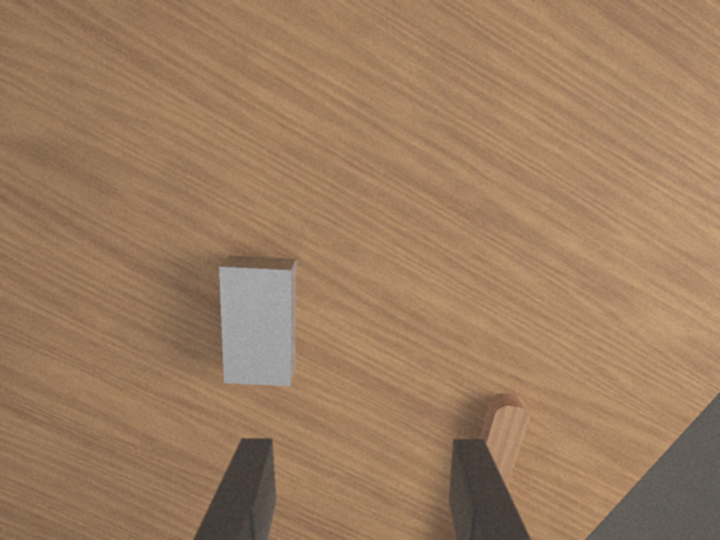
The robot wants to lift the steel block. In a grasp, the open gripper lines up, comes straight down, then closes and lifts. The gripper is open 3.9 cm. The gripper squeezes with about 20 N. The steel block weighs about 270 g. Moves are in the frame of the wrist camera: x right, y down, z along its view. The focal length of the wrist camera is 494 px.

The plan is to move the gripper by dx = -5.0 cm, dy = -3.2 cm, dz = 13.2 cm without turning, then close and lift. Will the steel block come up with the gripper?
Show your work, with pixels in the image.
Open fingertips: (219, 295) and (299, 296)
Their height above the table: 0.6 cm
Way in: clear.
The fingers overlap it by 1.2 cm from their tips.
Width at the pads: 3.2 cm
Once gripped, the pads press on it head-on.
Weight: about 270 g
Center of mass: (260, 321), 1.2 cm horizontally from the middle of where it's gripped
The pads can hold that.
Answer: Yes
